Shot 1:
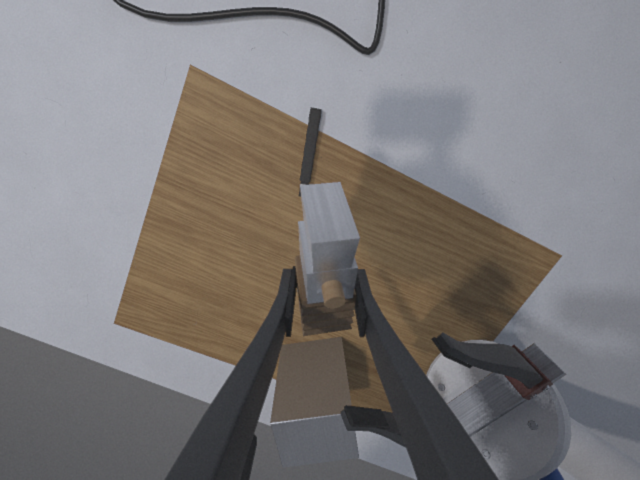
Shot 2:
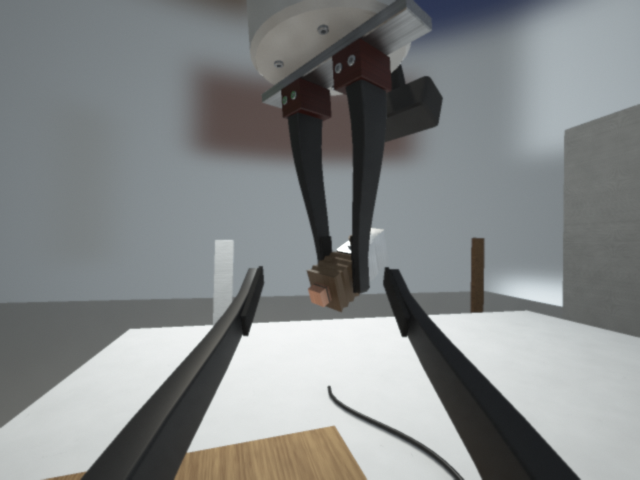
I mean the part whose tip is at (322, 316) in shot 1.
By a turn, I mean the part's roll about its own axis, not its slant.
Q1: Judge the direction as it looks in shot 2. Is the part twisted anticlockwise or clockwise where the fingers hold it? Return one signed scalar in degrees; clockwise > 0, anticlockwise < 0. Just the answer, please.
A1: 9
